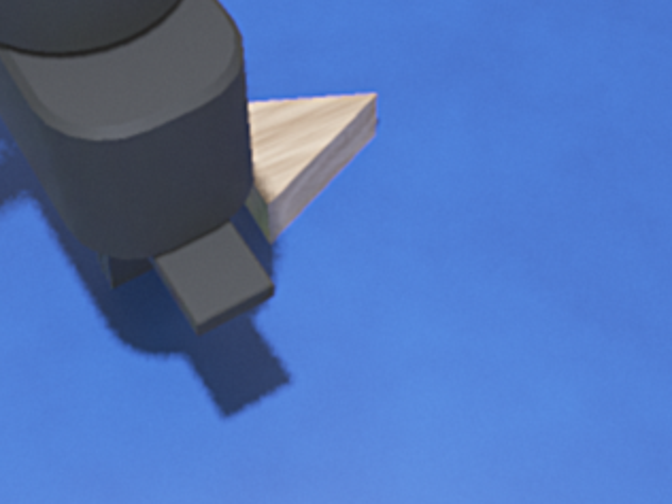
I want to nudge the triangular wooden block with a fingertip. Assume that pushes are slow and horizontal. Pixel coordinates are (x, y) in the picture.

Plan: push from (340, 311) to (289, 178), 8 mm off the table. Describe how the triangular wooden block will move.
It slides, and turns clockwise by about 20° (seen from above).
